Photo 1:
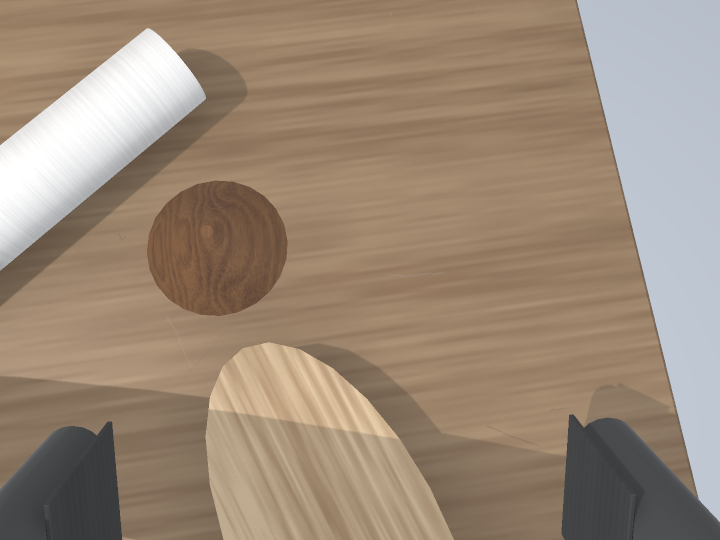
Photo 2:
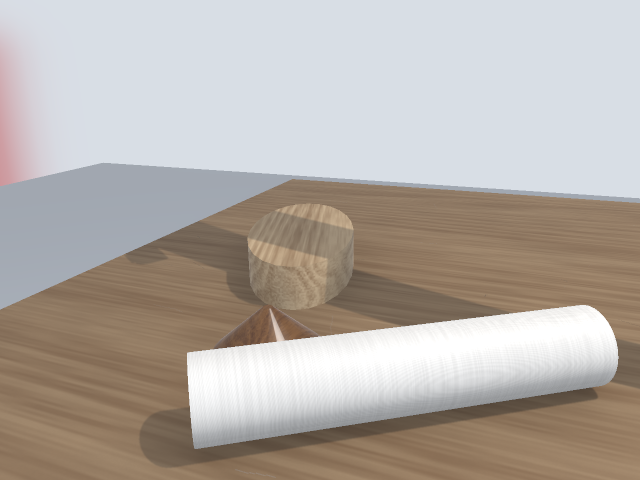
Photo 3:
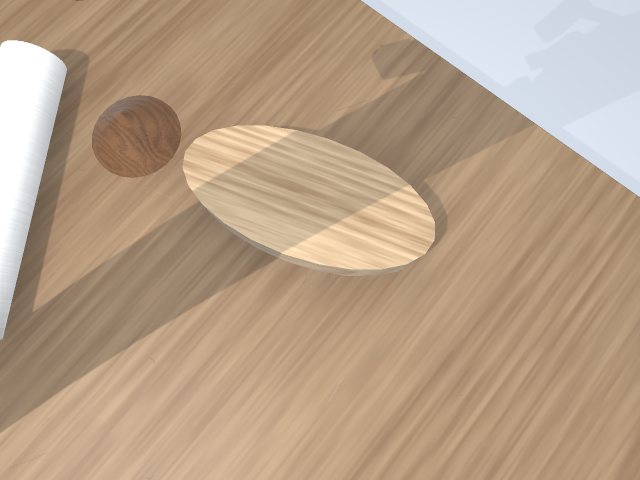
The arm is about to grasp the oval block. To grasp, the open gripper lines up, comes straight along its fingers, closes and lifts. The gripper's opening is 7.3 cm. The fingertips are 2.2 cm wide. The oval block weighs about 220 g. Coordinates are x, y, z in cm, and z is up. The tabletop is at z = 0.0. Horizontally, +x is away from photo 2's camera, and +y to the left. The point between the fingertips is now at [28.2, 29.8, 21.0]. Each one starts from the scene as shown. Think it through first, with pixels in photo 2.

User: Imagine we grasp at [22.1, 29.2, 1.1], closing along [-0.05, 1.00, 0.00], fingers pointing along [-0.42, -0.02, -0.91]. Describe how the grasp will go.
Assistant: Open fingertips: [223, 298] and [332, 295]
Their height above the table: 1.1 cm
Way in: a finger hits the oval block at [330, 257].
Answer: A finger hits the oval block on the way in.

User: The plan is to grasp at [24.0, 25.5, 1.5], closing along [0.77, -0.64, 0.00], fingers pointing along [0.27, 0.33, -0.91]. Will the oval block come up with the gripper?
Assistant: Open fingertips: [298, 296] and [362, 266]
Their height above the table: 1.5 cm
Way in: clear.
The fingers overlap it by 1.4 cm from their tips.
They only catch its edge, so the first finger pushes it aside.
Answer: No
